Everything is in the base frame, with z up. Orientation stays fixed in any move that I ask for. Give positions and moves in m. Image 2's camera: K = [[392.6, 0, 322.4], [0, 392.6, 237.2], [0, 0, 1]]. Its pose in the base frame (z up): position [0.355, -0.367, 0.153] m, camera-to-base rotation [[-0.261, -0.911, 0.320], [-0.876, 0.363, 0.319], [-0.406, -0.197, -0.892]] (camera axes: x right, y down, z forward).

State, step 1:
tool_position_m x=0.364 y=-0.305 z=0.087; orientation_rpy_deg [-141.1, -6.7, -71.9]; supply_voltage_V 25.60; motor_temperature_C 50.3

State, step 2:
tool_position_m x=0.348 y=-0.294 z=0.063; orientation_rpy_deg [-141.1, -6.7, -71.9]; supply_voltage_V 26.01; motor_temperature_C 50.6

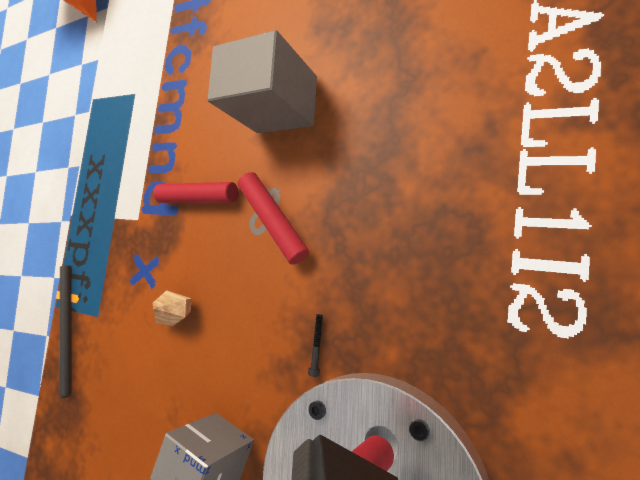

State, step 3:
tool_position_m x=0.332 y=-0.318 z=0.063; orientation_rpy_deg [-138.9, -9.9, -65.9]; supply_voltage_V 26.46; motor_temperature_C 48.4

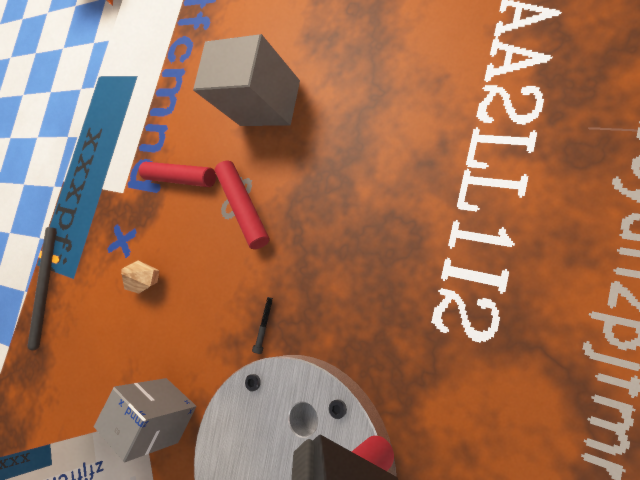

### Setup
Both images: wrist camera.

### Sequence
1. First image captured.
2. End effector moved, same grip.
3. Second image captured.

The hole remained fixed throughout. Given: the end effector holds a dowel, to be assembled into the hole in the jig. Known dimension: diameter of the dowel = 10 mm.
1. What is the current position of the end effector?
x=0.332 y=-0.318 z=0.063

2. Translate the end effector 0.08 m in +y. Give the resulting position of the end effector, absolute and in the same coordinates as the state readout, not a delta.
x=0.332 y=-0.238 z=0.063
